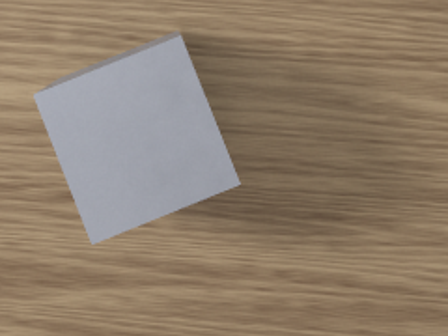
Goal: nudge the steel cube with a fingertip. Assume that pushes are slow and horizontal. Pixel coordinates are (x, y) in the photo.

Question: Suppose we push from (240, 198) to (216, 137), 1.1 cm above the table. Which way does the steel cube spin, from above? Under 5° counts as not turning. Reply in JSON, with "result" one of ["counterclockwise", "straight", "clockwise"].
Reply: {"result": "counterclockwise"}
